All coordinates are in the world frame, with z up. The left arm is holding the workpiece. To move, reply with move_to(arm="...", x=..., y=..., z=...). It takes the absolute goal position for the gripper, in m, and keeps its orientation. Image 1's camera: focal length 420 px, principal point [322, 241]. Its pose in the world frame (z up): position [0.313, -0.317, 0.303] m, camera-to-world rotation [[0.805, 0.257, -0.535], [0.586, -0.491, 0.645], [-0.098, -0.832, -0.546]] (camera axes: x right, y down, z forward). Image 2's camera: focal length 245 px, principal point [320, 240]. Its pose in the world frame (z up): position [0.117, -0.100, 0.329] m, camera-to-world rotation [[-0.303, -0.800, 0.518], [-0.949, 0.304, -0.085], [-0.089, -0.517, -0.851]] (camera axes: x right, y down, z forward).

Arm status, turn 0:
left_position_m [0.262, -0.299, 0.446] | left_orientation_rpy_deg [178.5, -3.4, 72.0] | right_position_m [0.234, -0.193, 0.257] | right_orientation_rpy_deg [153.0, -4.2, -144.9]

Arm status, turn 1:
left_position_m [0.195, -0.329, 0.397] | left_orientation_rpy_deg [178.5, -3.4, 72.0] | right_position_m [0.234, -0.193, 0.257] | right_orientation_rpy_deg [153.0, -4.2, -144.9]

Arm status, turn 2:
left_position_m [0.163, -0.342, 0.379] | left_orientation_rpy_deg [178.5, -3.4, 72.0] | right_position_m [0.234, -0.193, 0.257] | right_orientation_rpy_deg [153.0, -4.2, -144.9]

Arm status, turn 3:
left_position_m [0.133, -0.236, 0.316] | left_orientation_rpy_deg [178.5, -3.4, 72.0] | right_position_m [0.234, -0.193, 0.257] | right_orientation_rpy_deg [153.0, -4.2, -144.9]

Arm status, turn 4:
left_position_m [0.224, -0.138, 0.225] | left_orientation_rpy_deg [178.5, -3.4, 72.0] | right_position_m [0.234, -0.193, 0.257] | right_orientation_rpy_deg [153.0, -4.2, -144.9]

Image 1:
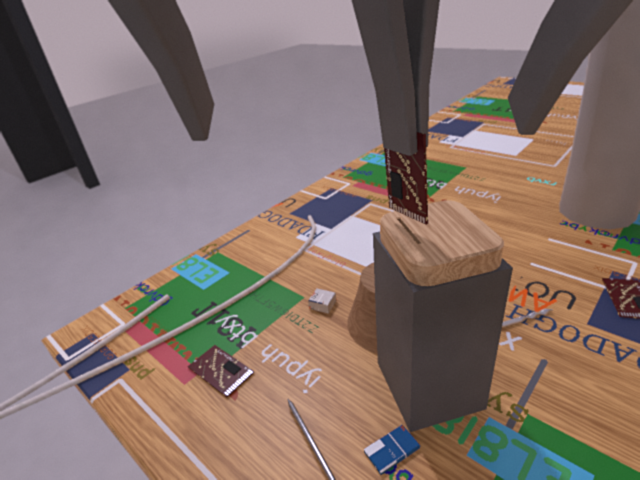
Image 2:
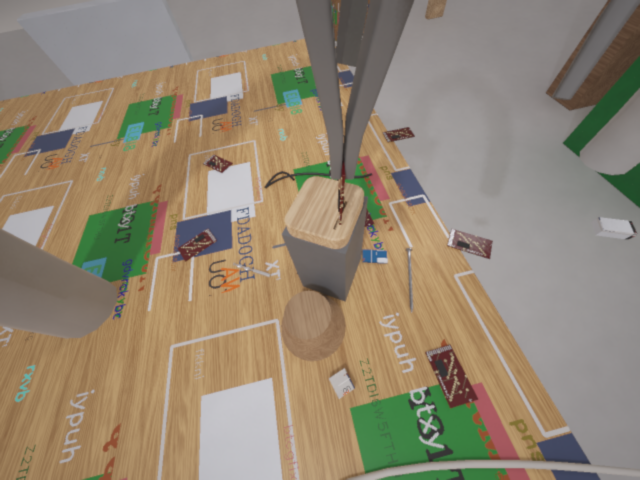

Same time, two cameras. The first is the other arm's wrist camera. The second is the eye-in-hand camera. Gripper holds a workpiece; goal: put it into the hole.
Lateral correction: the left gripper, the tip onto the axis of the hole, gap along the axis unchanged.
move_to(arm="left", x=0.225, y=-0.139, z=0.225)

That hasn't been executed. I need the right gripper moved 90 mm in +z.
move_to(arm="right", x=0.234, y=-0.193, z=0.347)
